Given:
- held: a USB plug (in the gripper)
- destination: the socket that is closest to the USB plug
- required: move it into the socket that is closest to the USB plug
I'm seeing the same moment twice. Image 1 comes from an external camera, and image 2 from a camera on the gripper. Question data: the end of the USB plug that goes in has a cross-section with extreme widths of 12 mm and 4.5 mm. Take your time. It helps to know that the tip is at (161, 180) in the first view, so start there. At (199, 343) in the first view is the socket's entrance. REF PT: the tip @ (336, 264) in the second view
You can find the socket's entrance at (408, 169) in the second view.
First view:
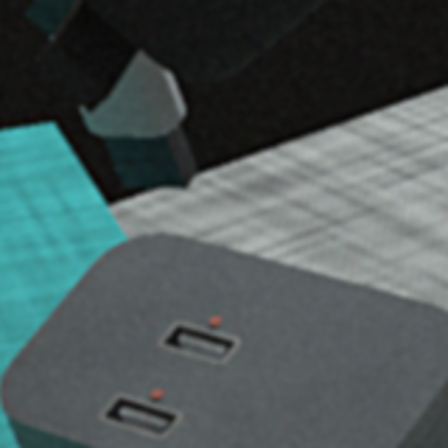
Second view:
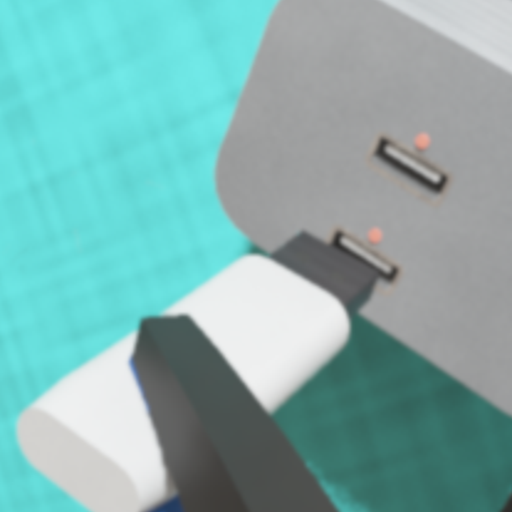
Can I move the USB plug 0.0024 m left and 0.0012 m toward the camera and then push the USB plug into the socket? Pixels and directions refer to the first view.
Not yet. Swing the USB plug's tail end 3° right and 5° toward the camera, pivoting on its tip. Twist it 9° clockwise, as seen from its tail end. Then make that move, and guide it straight in.
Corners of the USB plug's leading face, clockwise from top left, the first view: (136, 170), (199, 172), (187, 190), (124, 188)
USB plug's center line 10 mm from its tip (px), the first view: (141, 130)
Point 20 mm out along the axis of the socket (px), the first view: (170, 256)
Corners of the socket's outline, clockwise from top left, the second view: (381, 135), (449, 176), (435, 202), (369, 161)
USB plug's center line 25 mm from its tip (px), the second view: (232, 350)
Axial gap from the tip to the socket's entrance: 0.0347 m
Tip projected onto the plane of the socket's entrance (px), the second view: (420, 158)
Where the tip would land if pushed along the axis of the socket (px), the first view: (211, 334)
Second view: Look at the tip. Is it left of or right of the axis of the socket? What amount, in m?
Right, 0.0011 m
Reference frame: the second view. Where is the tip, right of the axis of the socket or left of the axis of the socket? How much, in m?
Right, 0.0011 m
